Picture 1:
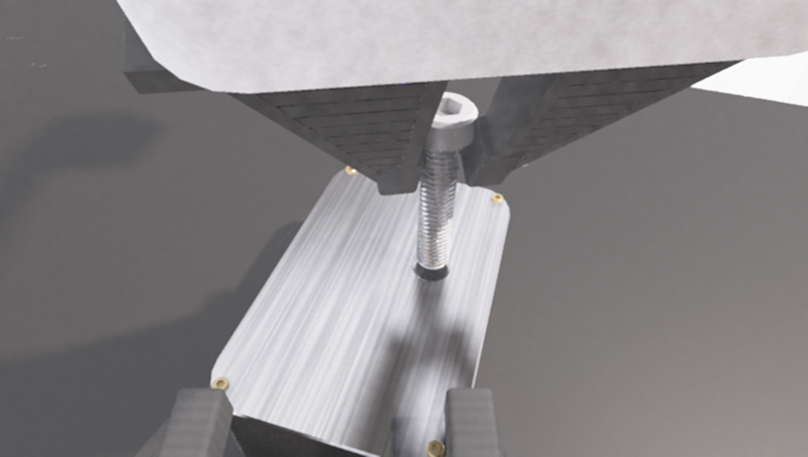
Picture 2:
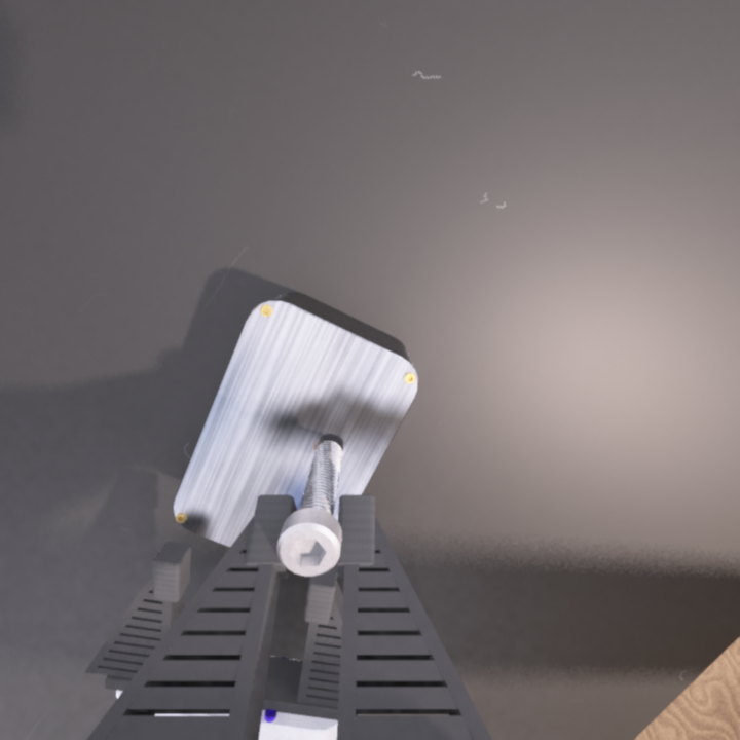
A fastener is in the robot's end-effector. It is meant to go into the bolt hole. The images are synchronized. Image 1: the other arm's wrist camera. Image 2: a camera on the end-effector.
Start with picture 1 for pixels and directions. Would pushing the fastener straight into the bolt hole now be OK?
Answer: Yes. It's lined up and straight, so guide it straight in.
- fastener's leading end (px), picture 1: [432, 257]
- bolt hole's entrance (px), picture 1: [431, 266]
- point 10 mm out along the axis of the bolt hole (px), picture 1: [433, 244]
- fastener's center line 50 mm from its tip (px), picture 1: [444, 113]
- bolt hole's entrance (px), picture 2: [330, 447]
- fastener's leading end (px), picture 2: [329, 452]
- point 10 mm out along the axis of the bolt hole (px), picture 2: [327, 460]
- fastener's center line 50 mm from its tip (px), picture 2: [309, 548]
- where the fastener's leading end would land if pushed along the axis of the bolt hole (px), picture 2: [330, 447]
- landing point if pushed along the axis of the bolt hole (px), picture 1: [431, 266]
